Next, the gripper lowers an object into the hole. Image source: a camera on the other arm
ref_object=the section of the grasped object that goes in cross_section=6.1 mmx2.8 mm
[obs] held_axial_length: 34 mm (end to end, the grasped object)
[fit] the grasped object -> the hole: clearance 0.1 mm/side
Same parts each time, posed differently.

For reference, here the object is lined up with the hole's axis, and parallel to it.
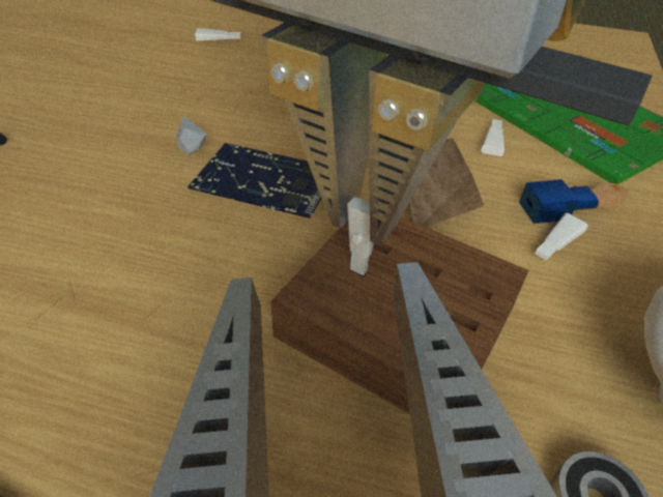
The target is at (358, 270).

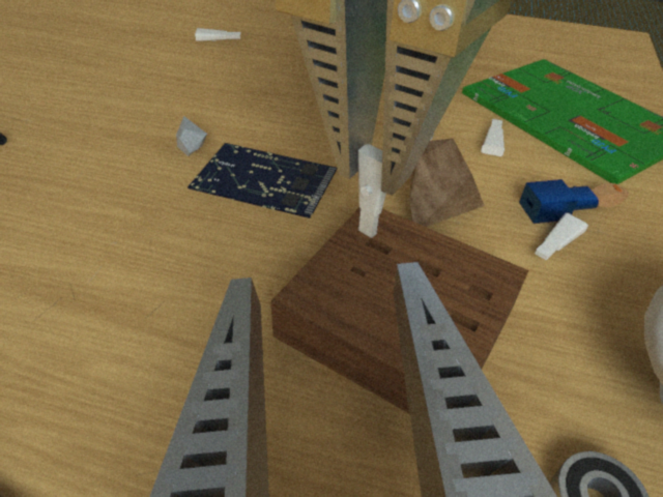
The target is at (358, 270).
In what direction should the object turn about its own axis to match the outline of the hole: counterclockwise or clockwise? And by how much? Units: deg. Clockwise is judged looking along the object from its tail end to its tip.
Counterclockwise, 11°
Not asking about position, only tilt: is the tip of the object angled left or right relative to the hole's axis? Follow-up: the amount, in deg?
0°
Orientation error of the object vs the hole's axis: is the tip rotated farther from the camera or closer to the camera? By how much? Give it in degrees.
Closer, 3°
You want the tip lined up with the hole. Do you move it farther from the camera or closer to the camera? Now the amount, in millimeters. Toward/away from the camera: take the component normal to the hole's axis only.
Farther, 2.1 mm
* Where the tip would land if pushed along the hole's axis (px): (362, 275)

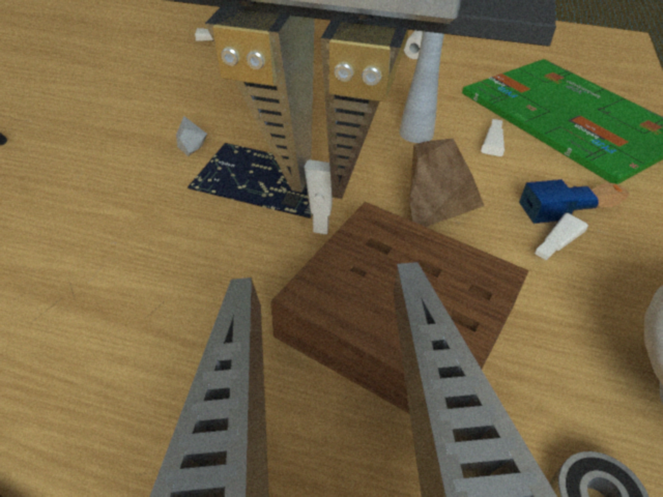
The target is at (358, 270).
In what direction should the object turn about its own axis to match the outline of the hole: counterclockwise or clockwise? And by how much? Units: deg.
Clockwise, 20°
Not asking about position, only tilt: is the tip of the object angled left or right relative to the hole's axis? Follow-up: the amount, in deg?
Right, 1°
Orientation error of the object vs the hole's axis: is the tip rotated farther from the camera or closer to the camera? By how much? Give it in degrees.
Closer, 1°
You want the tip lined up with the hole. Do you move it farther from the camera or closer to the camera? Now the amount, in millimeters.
Closer, 20.3 mm
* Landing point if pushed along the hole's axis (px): (320, 234)

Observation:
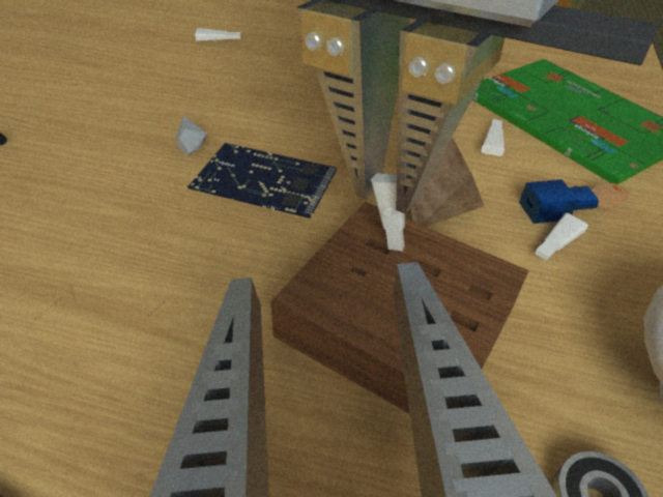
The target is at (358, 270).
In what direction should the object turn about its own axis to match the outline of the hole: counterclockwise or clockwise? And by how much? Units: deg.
Clockwise, 8°
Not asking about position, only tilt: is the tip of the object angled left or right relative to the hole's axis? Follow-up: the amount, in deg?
Right, 13°
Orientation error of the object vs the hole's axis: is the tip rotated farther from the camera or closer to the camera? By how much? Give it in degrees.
Closer, 6°
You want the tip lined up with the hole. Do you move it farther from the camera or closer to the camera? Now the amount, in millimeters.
Closer, 13.9 mm
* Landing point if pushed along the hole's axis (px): (395, 251)

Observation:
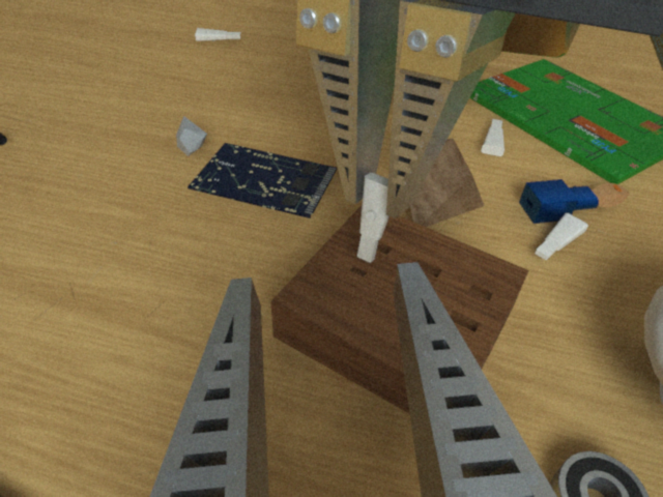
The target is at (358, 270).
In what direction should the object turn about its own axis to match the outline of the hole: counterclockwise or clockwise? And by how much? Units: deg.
Counterclockwise, 1°
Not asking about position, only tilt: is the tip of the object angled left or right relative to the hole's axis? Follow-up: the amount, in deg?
Left, 5°
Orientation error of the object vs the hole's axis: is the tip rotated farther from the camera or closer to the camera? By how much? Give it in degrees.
Closer, 13°
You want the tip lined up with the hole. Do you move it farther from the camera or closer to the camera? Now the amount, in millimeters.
Farther, 2.0 mm
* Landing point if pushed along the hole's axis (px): (363, 275)

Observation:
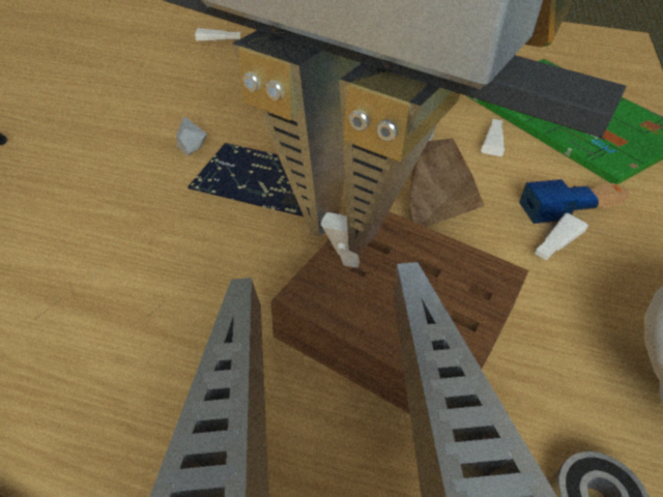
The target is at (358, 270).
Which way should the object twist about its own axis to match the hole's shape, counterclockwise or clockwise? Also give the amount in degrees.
Clockwise, 14°
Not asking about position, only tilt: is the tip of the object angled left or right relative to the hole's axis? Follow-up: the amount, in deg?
Right, 9°
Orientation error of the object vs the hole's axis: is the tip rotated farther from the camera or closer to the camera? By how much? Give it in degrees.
Farther, 19°
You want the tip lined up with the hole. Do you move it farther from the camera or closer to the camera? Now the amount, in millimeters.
Closer, 2.8 mm
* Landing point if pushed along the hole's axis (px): (351, 265)

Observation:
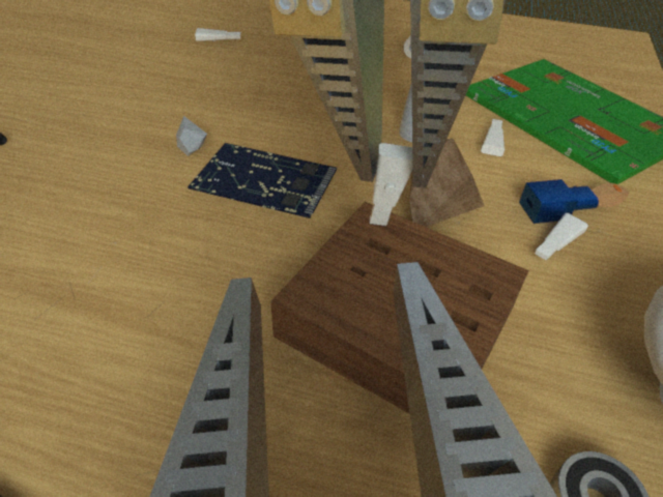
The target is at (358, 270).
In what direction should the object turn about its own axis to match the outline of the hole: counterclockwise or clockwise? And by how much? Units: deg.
Clockwise, 29°
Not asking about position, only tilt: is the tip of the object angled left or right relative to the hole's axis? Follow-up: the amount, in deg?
Left, 6°
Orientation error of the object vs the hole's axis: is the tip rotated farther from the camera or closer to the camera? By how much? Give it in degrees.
Farther, 6°
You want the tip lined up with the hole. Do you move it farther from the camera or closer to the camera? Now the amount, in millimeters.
Farther, 1.6 mm
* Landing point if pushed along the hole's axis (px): (371, 275)

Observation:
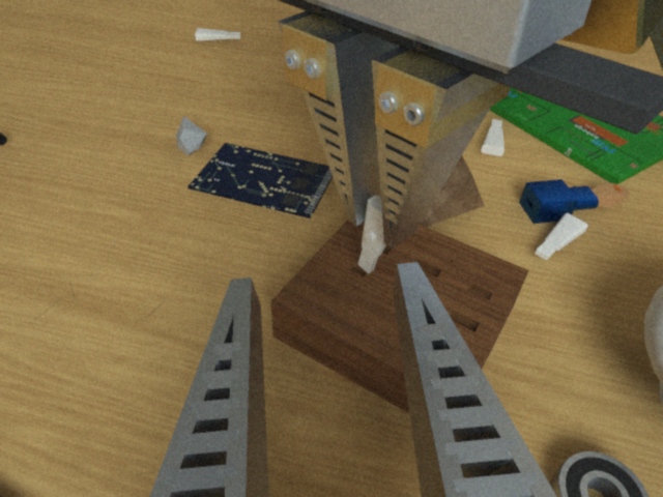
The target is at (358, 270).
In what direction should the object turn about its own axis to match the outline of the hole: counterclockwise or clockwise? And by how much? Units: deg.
Counterclockwise, 12°
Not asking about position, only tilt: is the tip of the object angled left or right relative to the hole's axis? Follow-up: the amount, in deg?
Left, 7°
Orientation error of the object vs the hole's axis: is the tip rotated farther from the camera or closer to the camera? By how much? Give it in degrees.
Farther, 3°
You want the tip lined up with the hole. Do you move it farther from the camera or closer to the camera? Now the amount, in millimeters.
Farther, 1.6 mm
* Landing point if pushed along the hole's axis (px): (364, 274)
